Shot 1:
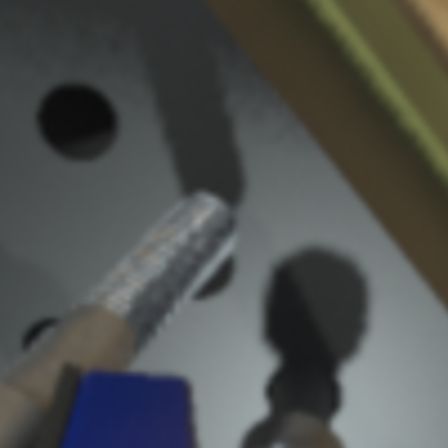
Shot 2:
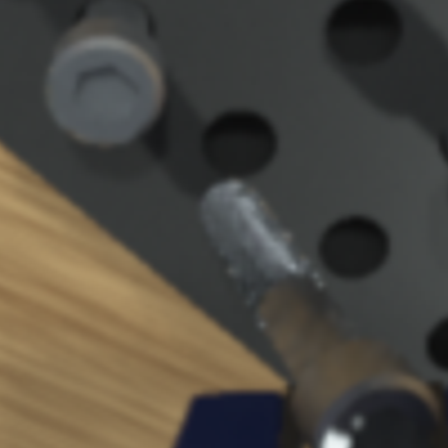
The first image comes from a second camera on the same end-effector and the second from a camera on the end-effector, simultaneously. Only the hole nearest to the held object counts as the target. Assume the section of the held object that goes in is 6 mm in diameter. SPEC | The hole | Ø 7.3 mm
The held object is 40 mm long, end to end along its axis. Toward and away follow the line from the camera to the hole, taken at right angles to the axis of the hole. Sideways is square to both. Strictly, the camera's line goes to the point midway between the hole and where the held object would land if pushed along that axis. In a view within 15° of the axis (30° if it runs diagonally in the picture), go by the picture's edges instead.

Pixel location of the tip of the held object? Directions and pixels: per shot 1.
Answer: (207, 225)

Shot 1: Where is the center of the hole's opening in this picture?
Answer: (194, 263)

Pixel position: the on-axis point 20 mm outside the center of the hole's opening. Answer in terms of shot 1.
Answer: (149, 379)

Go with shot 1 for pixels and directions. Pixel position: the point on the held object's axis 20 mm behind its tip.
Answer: (100, 336)

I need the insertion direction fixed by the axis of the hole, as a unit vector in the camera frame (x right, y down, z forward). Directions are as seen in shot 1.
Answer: [0.12, -0.38, 0.92]

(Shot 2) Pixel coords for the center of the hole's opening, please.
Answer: (239, 143)

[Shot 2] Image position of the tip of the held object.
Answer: (229, 208)

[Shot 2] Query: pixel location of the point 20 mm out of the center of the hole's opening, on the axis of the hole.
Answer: (248, 243)

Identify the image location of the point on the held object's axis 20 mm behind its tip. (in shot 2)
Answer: (293, 306)

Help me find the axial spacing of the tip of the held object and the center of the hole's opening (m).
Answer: 0.0031

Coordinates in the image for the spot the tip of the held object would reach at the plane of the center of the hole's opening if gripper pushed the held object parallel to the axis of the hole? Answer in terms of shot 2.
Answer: (228, 194)

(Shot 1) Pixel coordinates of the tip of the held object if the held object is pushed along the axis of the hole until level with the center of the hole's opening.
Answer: (212, 210)

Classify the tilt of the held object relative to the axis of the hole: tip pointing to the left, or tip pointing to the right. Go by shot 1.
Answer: right

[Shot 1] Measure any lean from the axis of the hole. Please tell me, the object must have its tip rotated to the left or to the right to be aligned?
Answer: To the left.

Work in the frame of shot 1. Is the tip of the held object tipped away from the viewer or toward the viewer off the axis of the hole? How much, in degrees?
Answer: 6° toward

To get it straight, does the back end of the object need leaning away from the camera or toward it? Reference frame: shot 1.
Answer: Toward the camera

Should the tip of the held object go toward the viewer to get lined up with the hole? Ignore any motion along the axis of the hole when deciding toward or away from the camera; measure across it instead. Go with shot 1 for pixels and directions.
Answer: no

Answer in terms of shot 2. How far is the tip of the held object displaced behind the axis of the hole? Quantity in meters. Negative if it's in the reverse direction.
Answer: +0.0053

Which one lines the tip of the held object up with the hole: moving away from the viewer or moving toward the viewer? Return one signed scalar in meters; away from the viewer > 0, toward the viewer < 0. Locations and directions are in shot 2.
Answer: -0.0053

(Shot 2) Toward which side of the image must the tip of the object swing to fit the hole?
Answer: Right

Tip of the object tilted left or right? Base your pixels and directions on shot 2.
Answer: Left
